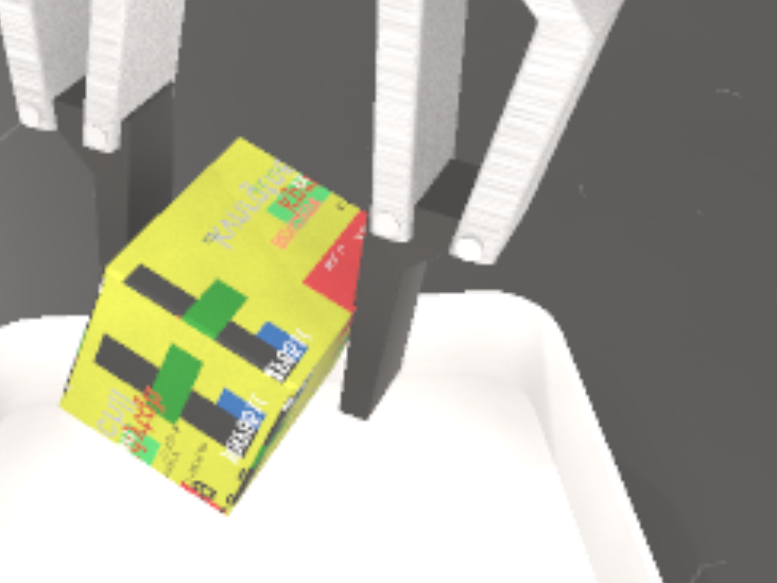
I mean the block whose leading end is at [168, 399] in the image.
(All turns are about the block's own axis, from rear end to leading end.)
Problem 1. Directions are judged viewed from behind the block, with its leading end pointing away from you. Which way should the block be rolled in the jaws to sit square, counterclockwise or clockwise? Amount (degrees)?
clockwise, 17°
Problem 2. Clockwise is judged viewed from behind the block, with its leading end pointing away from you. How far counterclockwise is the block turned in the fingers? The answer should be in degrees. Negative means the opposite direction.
17
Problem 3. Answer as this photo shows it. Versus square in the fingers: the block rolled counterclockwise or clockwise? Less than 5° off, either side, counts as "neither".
clockwise
